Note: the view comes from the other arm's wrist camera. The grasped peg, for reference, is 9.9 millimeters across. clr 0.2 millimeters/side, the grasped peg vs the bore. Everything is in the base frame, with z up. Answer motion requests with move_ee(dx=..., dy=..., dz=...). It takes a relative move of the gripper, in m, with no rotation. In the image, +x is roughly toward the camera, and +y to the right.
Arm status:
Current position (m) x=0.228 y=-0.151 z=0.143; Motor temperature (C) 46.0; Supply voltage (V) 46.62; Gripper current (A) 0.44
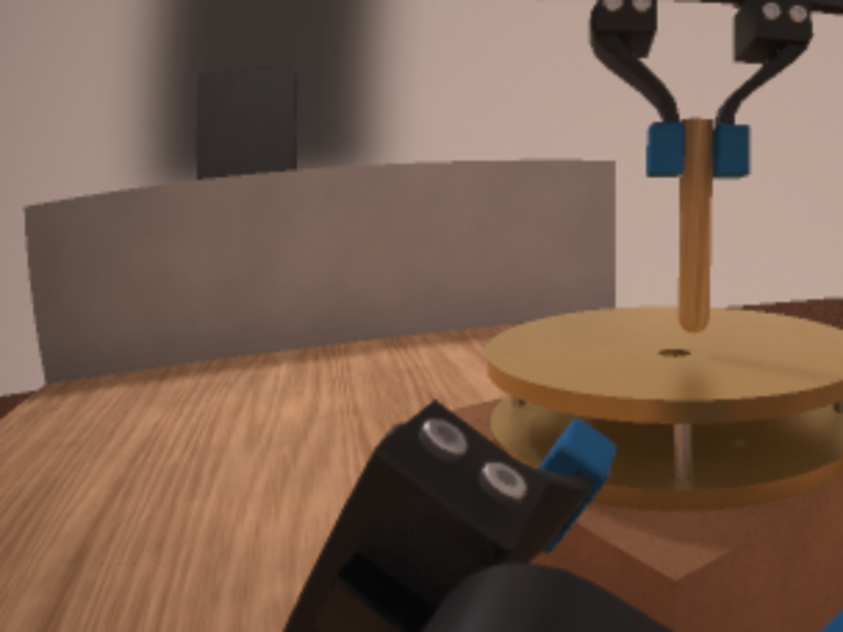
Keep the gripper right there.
move_ee(dx=0.000, dy=0.000, dz=0.000)
